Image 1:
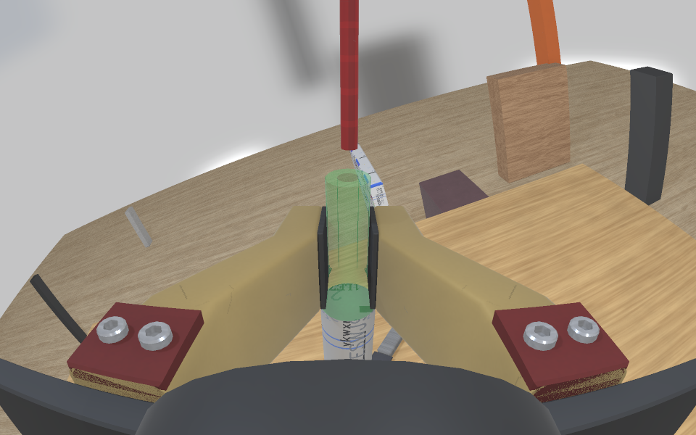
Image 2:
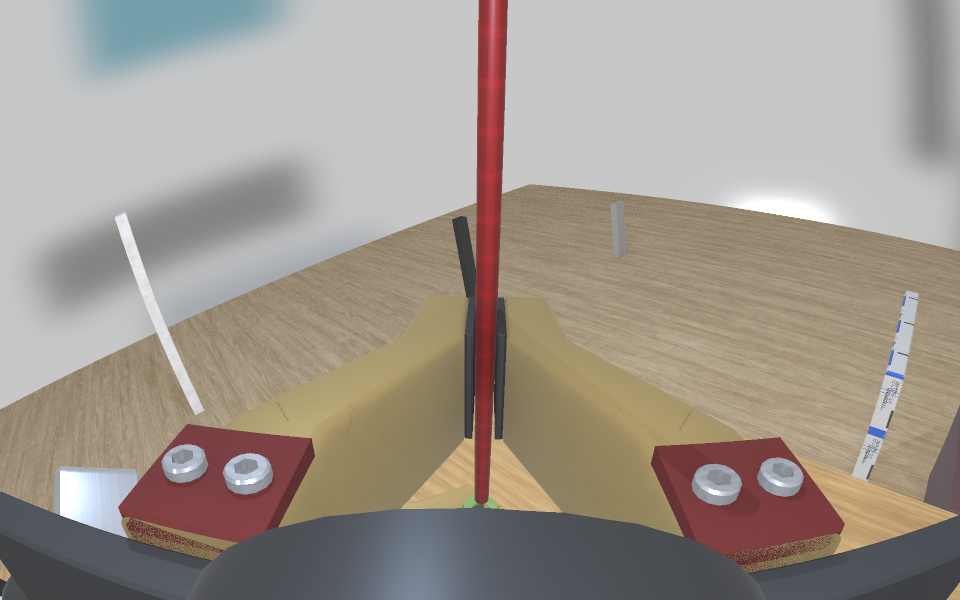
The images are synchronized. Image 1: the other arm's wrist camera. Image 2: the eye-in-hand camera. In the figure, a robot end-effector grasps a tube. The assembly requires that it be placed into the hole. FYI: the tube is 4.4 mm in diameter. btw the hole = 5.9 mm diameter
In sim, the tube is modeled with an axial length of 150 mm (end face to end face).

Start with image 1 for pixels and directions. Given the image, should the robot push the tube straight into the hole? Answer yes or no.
Yes. It's lined up and straight, so slide it straight in.
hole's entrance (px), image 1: [347, 177]
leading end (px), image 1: [349, 147]
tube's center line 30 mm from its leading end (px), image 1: [349, 30]
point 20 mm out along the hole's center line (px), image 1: [347, 104]
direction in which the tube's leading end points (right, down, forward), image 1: [0.00, 0.87, 0.50]
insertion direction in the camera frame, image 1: [0.00, 0.86, 0.50]
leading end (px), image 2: [481, 498]
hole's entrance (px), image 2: [480, 510]
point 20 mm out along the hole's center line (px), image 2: [481, 478]
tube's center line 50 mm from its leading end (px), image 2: [484, 392]
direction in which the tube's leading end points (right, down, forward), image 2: [-0.01, 0.80, 0.61]
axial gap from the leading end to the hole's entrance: 8 mm
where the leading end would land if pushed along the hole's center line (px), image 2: [481, 510]
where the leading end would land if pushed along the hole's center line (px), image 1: [349, 177]
